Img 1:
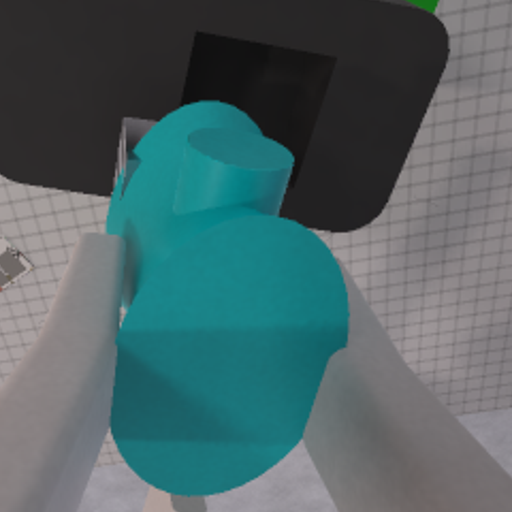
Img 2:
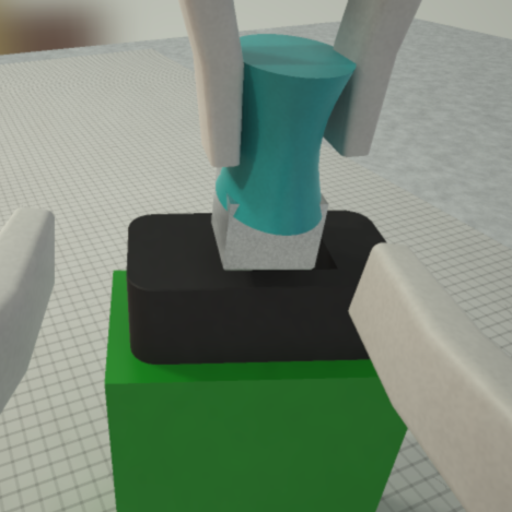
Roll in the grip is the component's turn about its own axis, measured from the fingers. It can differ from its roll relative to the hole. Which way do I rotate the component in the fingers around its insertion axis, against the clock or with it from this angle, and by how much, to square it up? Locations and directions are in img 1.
Against the clock, 3°

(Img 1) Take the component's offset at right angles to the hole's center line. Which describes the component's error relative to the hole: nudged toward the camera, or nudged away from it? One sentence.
It's nudged away from the camera.

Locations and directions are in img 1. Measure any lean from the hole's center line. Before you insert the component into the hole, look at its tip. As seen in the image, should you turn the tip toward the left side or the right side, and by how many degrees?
The right side, 2 degrees

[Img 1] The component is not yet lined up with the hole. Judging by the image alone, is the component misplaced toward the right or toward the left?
Toward the left

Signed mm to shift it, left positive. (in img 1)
-13.8 mm
